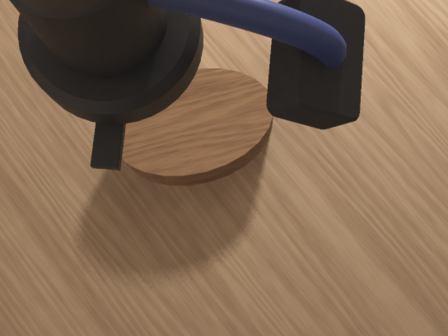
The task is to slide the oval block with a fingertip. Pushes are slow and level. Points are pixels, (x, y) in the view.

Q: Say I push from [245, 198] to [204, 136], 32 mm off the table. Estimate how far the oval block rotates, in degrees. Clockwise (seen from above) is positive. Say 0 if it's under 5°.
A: 0
